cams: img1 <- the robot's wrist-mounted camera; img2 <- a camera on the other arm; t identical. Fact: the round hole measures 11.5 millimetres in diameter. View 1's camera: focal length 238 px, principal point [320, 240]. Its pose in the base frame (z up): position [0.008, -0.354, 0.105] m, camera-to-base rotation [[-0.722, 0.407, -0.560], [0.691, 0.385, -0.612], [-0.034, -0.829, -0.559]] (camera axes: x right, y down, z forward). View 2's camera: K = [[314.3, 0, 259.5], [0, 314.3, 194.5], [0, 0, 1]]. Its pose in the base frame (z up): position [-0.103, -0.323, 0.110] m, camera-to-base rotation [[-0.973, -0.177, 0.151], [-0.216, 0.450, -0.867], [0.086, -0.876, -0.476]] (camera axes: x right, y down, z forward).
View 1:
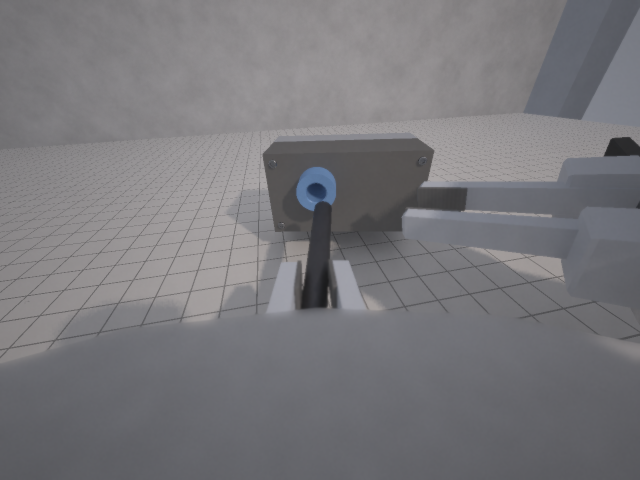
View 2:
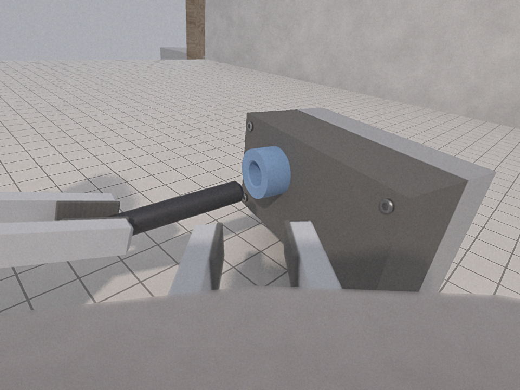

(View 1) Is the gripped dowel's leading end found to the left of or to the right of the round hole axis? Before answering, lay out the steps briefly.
Tip at [323, 207], round hole at [316, 193]
Gap along the axis ≈ 8.8 mm
Pushed straight in, it lands at [323, 200]
Its miss has a component of 8.5 px to the right
Scale that way ≈ 1.75 px/mm
Offset = 8.5 / 1.75 = 4.9 mm
So: right
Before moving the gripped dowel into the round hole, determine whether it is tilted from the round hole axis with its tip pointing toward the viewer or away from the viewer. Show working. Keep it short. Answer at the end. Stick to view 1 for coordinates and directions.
If it were straight, the gripped dowel would be seen about 26° from end-on
It's seen about 33° from end-on
Its rear end leans 33 - 26 = 7° away from the viewer, so its tip points toward the viewer
So: toward
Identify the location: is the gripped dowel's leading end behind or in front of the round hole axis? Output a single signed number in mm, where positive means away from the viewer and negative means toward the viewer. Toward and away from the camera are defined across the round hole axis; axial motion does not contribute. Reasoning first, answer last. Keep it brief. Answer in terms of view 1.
View 1: tip at [323, 207], round hole at [316, 193]
View 2: tip at [240, 190], round hole at [253, 174]
Let g be the gap along the axis, d the offset away from view 1's camera, and s the offset to the right in view 1
s ≈ 4.8 mm
In view 1 it looks 6.6 mm out along the axis: 0.4 g + 0.92 d - 0.04 s = 6.6
In view 2 it looks 6.9 mm out along the axis: 0.88 g + 0.29 d - 0.39 s = 6.9
Solving: g = 8.8 mm, d = 3.6 mm
So: 3.6
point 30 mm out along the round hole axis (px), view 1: [312, 219]
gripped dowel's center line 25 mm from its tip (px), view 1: [320, 236]
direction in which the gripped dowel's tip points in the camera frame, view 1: [0.06, -0.65, 0.76]
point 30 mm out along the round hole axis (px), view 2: [189, 185]
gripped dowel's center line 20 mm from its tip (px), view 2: [196, 203]
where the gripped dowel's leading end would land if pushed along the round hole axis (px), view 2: [258, 186]
